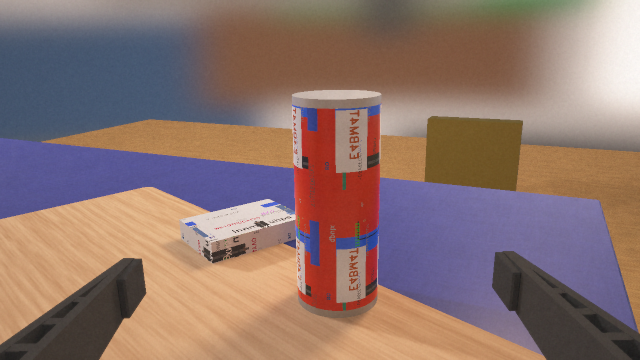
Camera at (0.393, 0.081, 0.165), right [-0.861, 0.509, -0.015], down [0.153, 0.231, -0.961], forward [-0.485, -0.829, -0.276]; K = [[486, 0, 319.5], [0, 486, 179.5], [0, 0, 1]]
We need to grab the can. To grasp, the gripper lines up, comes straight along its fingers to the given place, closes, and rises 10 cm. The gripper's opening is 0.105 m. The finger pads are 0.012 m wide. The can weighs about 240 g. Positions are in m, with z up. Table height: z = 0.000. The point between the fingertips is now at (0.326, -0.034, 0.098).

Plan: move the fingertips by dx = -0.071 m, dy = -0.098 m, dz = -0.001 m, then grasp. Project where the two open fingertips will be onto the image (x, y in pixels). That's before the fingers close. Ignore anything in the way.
(242, 173) and (436, 170)

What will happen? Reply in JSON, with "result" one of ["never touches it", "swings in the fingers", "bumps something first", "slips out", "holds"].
{"result": "never touches it"}

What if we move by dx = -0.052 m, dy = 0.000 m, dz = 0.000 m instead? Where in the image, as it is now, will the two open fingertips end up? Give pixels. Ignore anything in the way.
(296, 239) and (593, 233)
